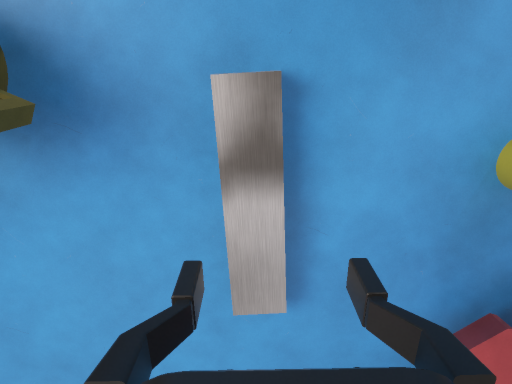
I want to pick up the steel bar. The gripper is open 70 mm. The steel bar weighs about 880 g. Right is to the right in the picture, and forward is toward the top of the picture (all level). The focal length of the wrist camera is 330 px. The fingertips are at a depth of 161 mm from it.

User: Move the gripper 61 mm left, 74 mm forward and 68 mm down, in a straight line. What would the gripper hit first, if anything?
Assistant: The steel bar

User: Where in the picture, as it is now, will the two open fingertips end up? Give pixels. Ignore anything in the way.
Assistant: [109, 103] and [227, 101]

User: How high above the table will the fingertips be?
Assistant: 6 mm
